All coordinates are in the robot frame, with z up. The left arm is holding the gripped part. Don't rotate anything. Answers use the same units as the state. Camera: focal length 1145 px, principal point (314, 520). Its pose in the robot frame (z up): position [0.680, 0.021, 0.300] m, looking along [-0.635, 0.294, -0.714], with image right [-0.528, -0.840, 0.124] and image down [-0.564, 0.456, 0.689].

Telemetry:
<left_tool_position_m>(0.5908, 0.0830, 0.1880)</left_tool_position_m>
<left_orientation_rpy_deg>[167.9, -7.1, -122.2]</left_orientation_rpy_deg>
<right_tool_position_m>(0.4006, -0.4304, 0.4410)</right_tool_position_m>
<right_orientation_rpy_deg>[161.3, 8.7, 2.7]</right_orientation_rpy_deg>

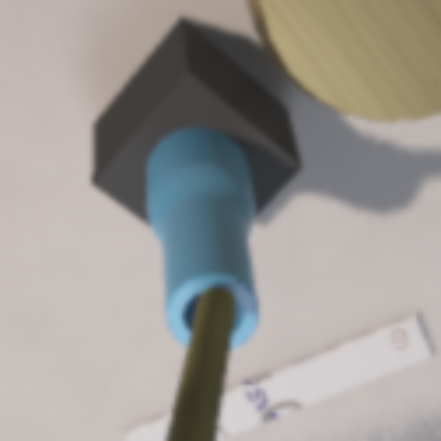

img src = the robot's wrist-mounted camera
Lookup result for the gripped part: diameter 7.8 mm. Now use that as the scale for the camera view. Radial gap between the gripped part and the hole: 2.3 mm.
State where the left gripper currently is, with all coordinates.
(0.5908, 0.0830, 0.1880)
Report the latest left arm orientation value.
[167.9, -7.1, -122.2]
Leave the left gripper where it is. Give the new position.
(0.5908, 0.0830, 0.1880)
